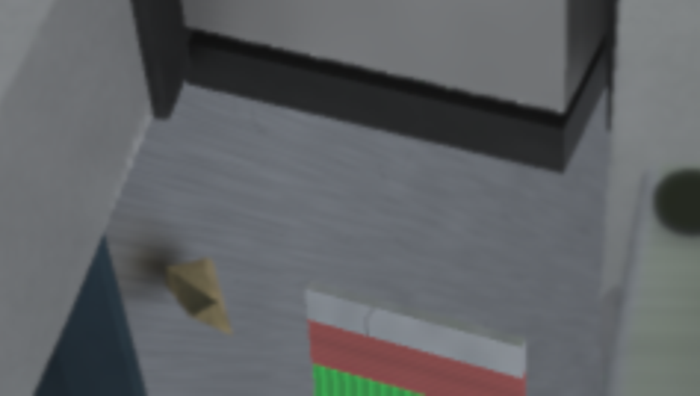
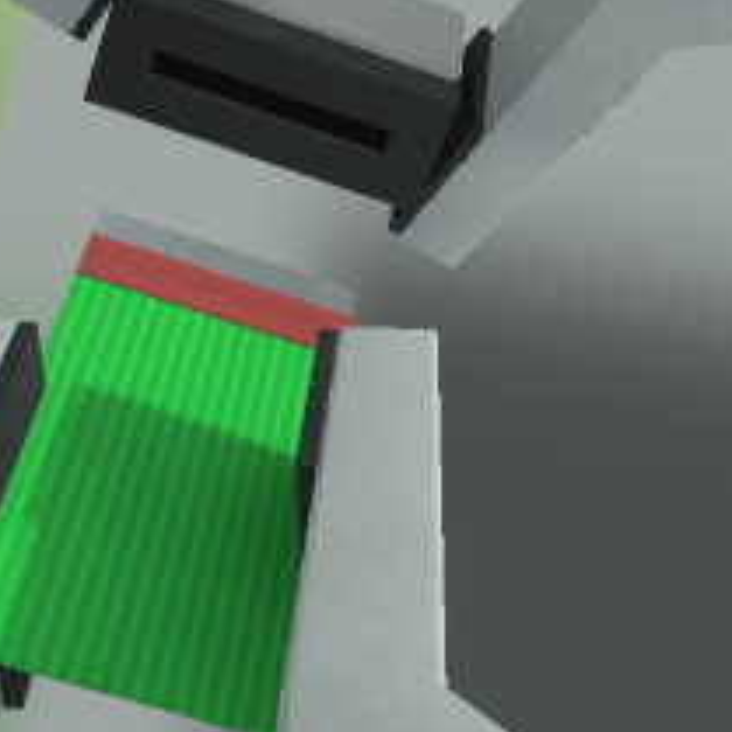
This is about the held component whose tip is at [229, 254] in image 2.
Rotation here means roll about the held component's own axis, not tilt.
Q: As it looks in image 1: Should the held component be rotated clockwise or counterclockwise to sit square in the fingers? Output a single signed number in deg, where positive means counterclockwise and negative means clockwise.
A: -20.0
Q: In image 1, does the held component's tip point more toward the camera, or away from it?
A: Toward
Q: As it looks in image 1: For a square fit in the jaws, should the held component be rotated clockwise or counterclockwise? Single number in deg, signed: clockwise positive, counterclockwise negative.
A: 20.0
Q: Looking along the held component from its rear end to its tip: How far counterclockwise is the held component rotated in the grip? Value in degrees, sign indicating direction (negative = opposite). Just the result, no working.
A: -20.0
